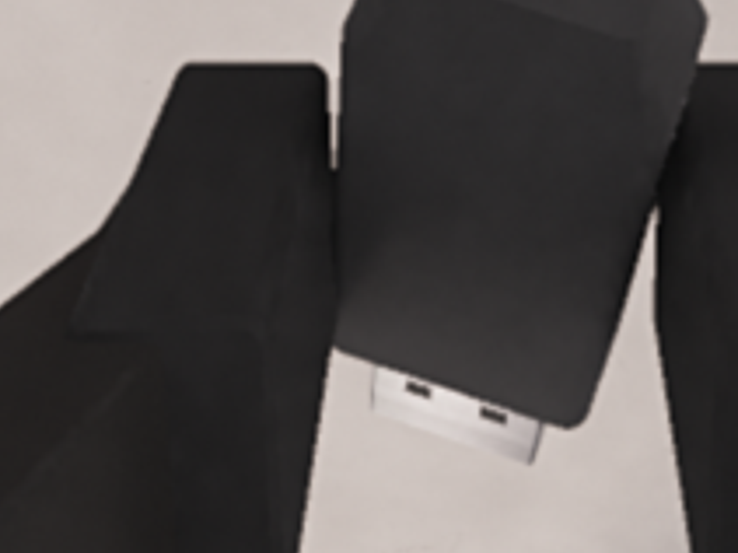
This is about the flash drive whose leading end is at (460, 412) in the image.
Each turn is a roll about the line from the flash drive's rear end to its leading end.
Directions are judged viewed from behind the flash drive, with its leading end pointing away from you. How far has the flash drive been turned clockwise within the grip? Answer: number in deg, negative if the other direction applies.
19
